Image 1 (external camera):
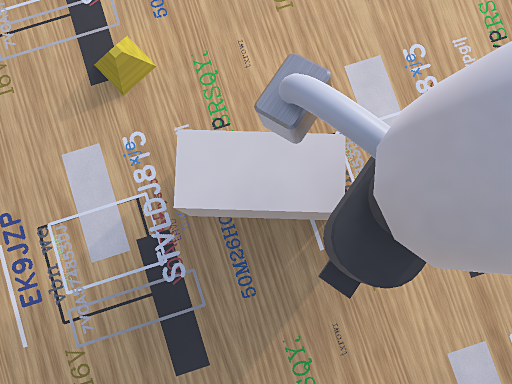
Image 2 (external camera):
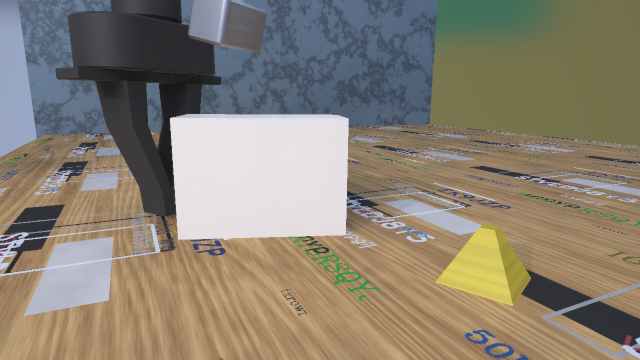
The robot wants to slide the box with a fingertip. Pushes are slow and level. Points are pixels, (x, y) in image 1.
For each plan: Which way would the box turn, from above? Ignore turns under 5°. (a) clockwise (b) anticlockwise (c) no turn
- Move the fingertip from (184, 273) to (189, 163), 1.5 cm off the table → a
